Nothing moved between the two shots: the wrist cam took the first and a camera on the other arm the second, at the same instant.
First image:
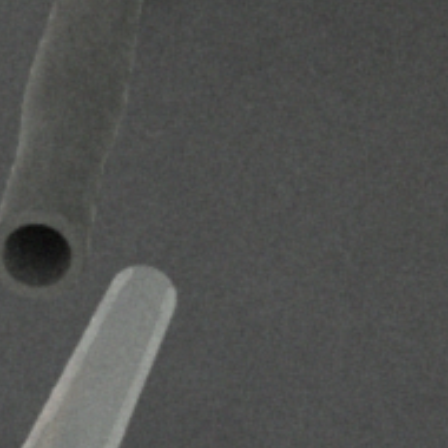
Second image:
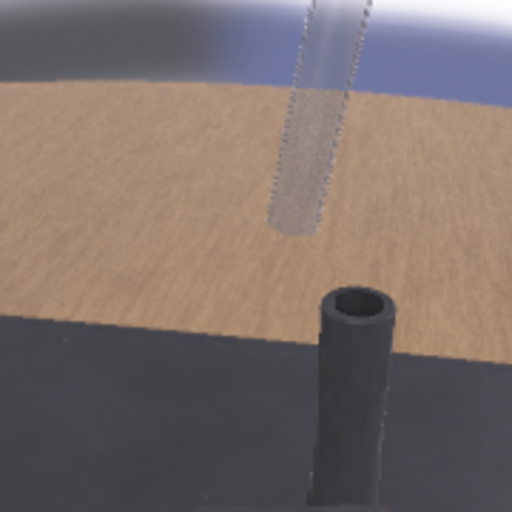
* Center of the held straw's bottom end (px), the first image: (142, 297)
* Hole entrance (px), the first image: (36, 255)
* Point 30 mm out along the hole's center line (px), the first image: (9, 365)
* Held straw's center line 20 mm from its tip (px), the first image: (113, 358)
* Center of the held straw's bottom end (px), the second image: (292, 223)
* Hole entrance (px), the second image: (358, 303)
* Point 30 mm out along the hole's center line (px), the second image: (371, 141)
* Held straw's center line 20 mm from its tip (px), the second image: (318, 101)
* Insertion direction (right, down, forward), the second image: [-0.06, 0.82, 0.57]
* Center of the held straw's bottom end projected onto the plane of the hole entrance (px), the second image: (289, 330)
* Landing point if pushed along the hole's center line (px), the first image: (148, 230)
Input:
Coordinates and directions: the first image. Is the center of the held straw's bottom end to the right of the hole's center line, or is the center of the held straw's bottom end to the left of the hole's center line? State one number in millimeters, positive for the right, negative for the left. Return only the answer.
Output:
14
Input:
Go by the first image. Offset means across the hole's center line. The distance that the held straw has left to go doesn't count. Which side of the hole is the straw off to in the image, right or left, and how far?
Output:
Right, 14 mm
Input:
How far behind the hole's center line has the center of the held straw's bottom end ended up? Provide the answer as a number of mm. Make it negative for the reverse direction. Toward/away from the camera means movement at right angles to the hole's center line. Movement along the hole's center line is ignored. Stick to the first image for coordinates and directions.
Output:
-6
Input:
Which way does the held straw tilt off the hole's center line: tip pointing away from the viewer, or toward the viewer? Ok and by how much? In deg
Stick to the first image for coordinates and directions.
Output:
6.1 deg away
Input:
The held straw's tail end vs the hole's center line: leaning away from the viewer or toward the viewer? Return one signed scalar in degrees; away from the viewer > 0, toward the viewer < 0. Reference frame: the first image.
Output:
-6.1
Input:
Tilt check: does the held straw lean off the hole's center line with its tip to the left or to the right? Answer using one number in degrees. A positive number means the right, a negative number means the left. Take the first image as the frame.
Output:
7.6
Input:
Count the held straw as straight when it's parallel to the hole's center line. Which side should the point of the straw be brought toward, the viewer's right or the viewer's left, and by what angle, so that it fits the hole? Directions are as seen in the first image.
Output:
The viewer's left, 7.6°
